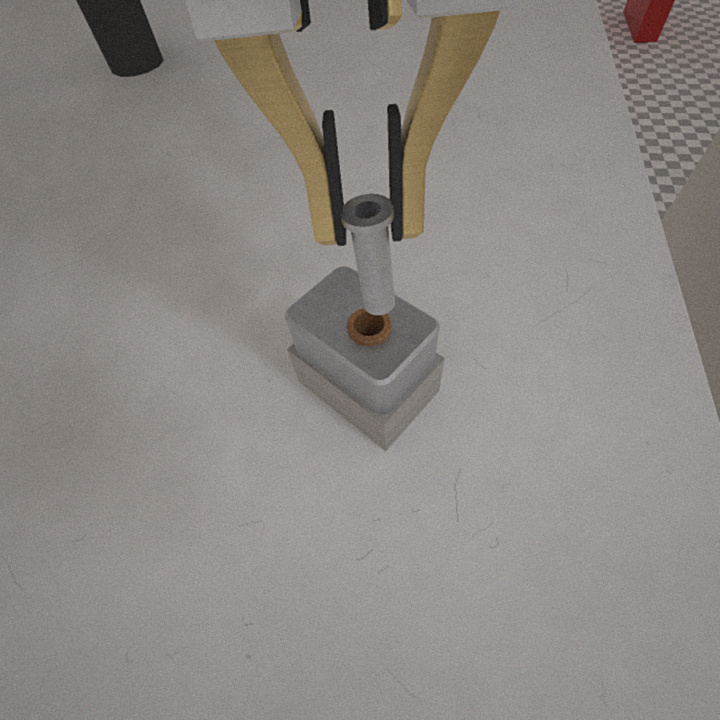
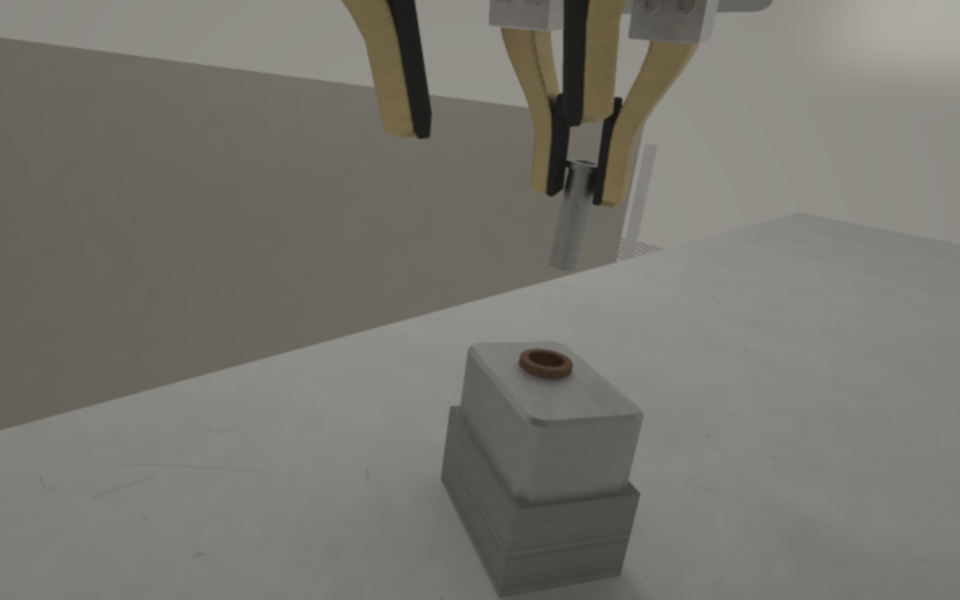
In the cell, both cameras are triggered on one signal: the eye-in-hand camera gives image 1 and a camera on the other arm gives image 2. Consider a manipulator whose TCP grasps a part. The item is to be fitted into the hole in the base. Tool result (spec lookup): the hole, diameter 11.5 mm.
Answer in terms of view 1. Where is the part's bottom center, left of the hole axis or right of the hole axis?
right

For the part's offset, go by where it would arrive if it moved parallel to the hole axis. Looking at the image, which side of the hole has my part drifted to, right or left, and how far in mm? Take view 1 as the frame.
Right, 4 mm
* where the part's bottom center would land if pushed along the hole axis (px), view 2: [549, 343]
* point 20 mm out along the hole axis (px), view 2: [557, 297]

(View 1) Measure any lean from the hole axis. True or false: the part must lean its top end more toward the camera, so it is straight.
True

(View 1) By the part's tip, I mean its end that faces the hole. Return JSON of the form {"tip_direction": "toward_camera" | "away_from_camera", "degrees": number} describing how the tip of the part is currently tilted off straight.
{"tip_direction": "toward_camera", "degrees": 2}
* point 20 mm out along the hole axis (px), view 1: [365, 286]
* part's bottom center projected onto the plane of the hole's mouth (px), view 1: [381, 352]
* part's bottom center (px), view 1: [379, 303]
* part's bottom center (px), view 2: [562, 265]
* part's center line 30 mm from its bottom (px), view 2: [584, 171]
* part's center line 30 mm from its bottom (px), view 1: [368, 219]

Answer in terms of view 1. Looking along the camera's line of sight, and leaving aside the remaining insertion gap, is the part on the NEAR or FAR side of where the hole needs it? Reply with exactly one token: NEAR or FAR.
NEAR

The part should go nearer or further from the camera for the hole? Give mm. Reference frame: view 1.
Further, 13 mm.
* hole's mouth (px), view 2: [546, 358]
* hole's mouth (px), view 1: [369, 323]

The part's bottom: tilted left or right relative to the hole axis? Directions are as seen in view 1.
right

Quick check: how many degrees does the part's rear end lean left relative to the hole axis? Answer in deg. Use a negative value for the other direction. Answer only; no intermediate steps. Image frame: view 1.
3
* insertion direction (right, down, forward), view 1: [0.08, 0.54, 0.84]
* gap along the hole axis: 27 mm

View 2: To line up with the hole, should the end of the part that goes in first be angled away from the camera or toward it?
toward

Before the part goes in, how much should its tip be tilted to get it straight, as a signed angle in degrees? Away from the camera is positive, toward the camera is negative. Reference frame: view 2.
-3°
